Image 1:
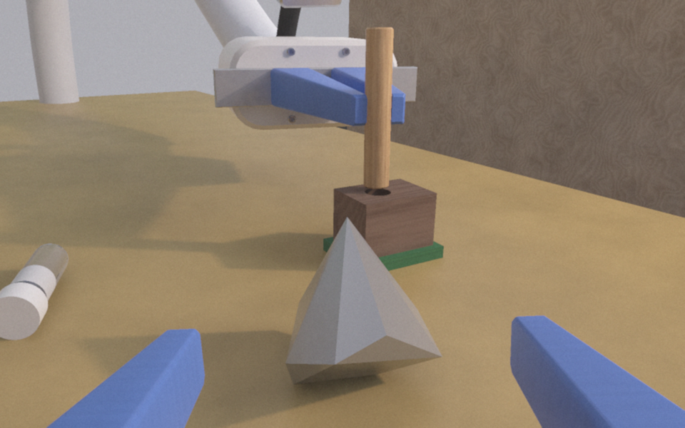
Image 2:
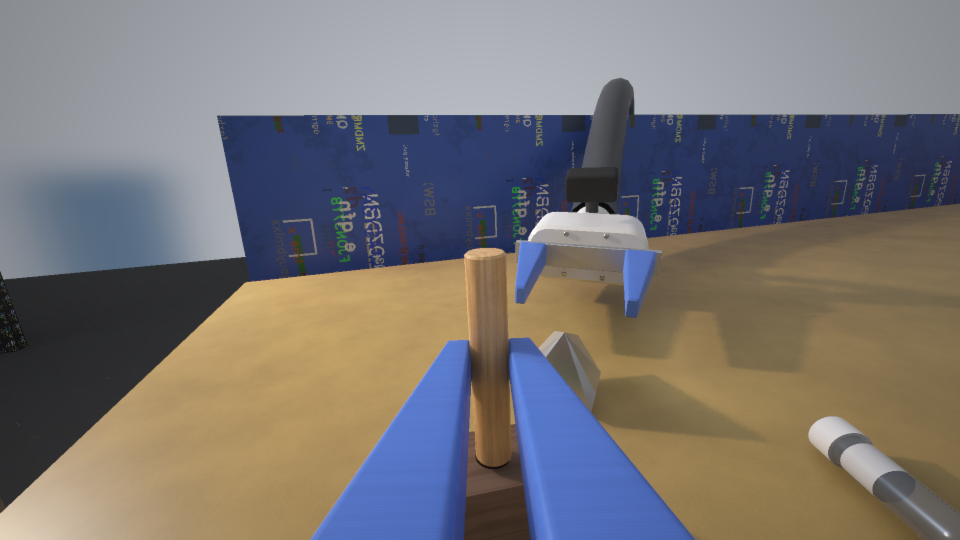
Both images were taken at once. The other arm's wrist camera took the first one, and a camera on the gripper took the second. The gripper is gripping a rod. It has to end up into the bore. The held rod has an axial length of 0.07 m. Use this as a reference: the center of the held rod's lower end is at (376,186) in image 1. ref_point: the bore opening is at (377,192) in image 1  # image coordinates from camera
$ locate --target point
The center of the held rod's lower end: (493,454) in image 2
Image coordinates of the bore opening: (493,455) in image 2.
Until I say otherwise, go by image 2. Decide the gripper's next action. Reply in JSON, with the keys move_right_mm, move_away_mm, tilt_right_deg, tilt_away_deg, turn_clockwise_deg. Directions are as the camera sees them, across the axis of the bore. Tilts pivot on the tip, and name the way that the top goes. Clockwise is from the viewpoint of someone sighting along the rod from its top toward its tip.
{"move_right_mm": -0.2, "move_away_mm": 2.1, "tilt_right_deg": 0, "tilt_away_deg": 2, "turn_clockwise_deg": 0}
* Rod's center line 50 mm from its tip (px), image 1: (378,76)
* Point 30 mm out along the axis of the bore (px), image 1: (380,128)
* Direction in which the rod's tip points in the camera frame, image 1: [0.00, 0.95, 0.30]
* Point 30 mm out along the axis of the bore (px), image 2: (490,377)
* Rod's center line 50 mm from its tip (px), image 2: (487,318)
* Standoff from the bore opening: 2.2 mm
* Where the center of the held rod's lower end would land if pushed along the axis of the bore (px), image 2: (494,460)
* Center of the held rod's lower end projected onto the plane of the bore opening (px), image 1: (375,190)
